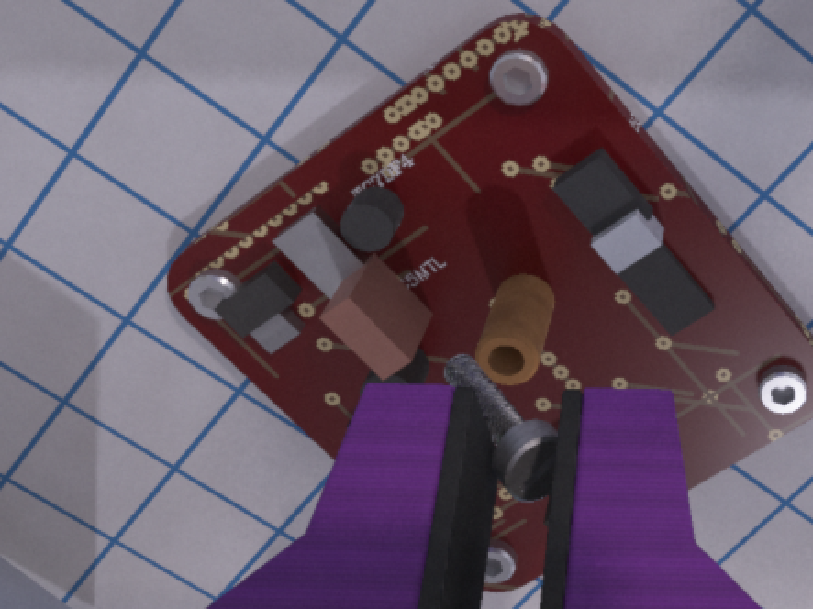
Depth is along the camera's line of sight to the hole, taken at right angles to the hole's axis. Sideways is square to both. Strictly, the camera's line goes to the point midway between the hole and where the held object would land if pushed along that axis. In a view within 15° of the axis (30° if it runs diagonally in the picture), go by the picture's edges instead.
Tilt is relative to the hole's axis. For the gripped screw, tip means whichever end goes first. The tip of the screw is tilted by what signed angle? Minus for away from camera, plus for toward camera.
-15°

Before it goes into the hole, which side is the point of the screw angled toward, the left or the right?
It's angled toward the left.

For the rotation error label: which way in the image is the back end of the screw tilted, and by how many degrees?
Right, 31°

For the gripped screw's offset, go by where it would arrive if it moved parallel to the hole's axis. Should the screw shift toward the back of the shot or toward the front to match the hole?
Toward the back

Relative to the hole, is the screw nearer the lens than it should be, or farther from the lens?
Nearer

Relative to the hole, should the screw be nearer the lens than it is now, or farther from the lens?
Farther

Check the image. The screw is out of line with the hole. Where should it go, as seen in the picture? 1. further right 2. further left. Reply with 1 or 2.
1
